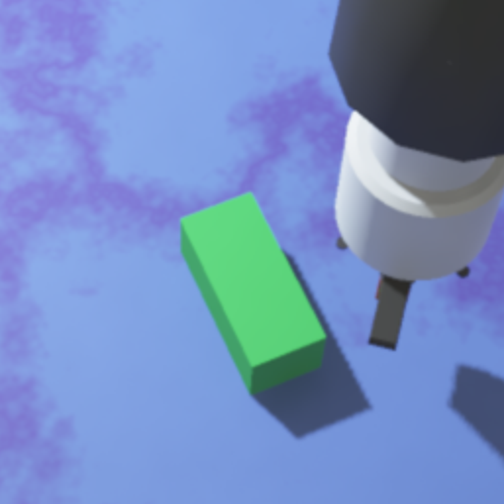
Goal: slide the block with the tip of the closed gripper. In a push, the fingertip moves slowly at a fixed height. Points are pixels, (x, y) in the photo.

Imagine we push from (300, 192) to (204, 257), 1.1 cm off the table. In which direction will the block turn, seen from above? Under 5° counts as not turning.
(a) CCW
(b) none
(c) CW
a
